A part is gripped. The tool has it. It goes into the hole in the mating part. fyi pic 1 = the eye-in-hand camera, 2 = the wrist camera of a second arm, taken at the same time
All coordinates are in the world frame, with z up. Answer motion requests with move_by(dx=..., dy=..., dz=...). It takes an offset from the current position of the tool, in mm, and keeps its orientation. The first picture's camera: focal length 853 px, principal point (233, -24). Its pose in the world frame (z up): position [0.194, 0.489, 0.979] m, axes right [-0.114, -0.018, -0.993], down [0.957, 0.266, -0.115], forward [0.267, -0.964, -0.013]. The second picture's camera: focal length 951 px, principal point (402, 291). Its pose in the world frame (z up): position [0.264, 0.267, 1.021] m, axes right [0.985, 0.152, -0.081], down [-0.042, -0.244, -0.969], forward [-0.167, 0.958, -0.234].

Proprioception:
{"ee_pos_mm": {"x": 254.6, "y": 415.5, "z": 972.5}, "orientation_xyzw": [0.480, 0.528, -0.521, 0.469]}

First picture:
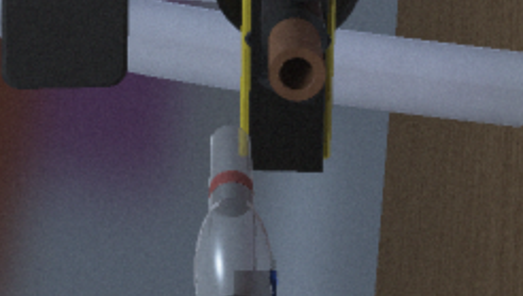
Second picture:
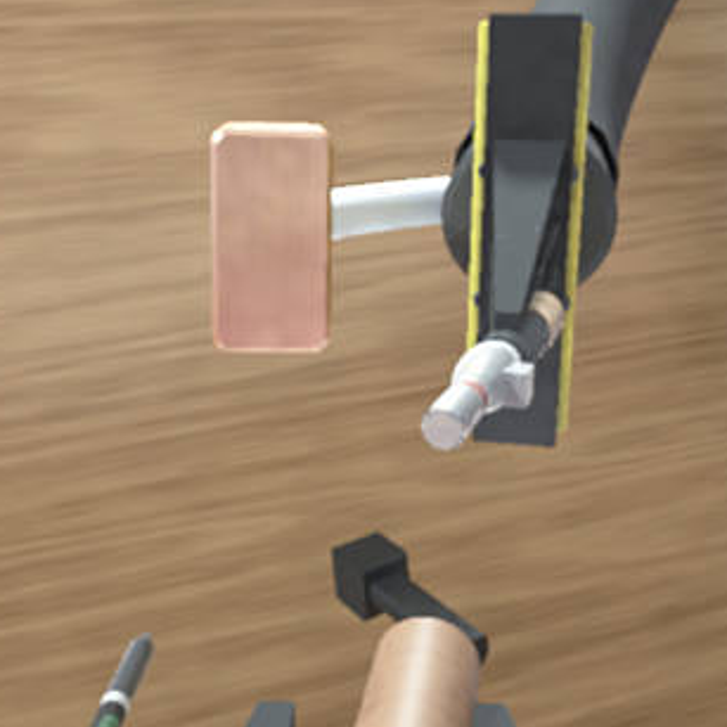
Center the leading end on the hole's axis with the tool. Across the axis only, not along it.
move_by(dx=1.3, dy=0.2, dz=-10.8)

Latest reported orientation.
[0.480, 0.528, -0.521, 0.469]
